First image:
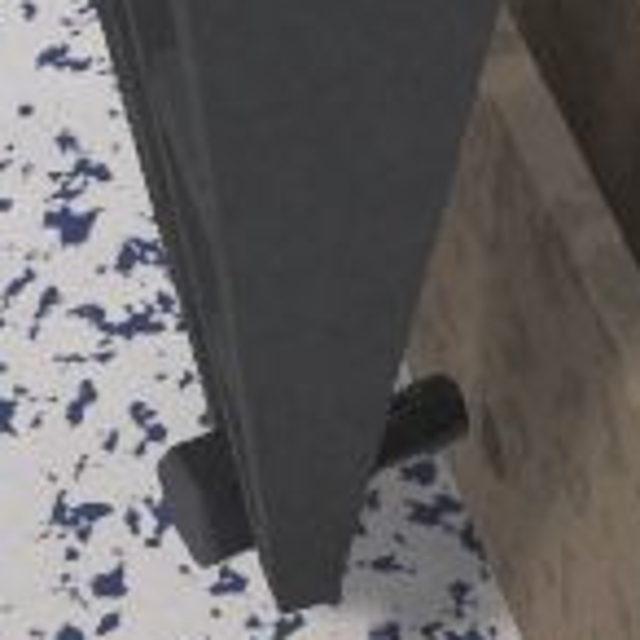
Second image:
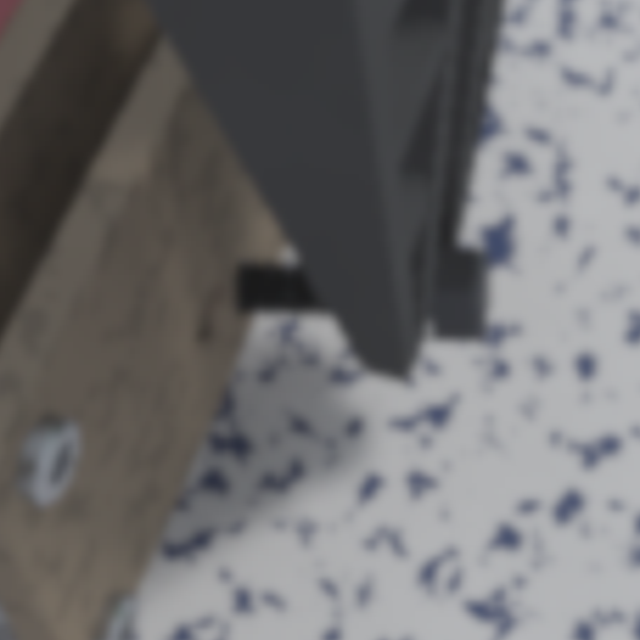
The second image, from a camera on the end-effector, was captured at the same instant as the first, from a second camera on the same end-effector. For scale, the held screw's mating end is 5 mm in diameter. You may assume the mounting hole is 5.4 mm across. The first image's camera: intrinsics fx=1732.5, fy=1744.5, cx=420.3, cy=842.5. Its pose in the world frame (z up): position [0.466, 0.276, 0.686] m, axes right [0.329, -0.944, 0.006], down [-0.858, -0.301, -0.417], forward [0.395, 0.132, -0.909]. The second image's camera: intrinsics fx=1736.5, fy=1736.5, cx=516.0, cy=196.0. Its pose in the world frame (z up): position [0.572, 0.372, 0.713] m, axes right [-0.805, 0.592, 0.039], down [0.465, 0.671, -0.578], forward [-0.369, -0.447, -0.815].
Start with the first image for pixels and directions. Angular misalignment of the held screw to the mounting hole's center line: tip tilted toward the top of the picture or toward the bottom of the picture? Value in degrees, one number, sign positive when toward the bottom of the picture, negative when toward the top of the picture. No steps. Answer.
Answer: -6
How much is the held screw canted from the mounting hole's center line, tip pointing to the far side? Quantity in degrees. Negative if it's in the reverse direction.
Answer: +11
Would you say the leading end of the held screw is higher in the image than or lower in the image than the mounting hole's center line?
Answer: higher
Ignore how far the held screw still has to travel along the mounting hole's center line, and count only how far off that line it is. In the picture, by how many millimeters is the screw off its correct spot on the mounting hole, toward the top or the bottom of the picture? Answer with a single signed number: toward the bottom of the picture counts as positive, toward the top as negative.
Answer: -3.0 mm
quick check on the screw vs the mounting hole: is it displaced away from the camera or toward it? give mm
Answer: toward the camera, 4.4 mm
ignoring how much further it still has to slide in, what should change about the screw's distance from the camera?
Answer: make it farther
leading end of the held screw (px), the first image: (452, 405)
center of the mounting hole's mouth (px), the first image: (489, 440)
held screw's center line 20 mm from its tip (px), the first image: (193, 507)
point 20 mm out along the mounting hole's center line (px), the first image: (224, 513)
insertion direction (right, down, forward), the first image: [0.95, -0.29, 0.14]
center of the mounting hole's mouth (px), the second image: (211, 313)
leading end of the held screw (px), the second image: (239, 287)
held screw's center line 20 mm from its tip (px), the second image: (476, 295)
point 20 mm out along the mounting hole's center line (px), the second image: (432, 372)
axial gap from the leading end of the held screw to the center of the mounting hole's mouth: 3.0 mm
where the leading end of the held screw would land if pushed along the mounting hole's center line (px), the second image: (205, 278)
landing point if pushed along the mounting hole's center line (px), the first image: (493, 394)
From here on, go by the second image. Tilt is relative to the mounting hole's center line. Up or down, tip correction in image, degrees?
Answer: Up 12°
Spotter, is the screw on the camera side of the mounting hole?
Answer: Yes
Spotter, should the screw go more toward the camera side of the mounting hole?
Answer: No
